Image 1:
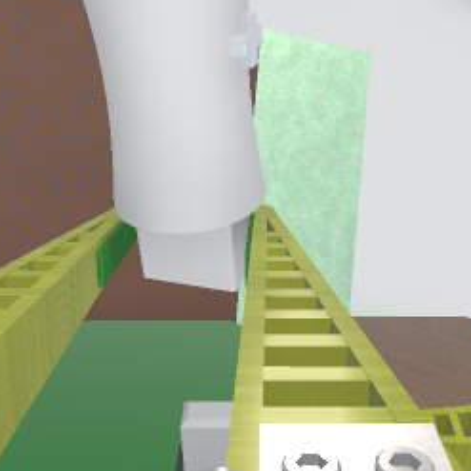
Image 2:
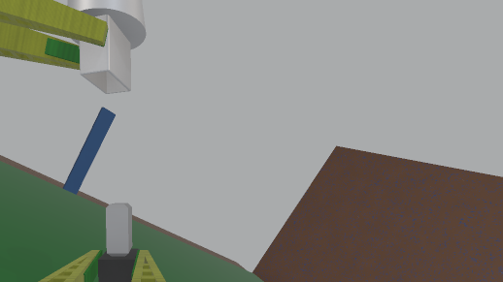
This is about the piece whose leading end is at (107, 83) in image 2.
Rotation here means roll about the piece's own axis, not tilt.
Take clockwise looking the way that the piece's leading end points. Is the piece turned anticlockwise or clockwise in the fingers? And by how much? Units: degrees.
18° clockwise
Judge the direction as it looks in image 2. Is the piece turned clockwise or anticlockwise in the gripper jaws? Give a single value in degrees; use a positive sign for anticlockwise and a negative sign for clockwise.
18
